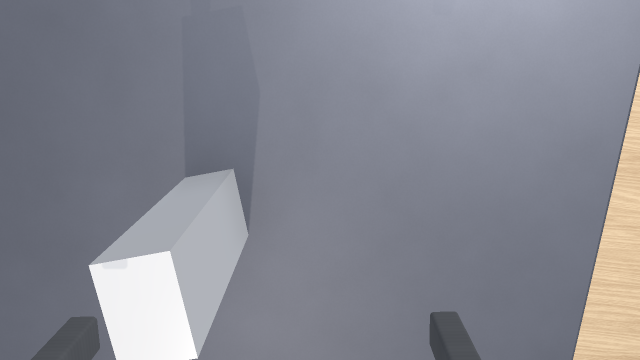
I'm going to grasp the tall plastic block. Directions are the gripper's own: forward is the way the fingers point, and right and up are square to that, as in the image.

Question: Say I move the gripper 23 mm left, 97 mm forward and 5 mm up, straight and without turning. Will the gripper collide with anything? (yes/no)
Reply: yes
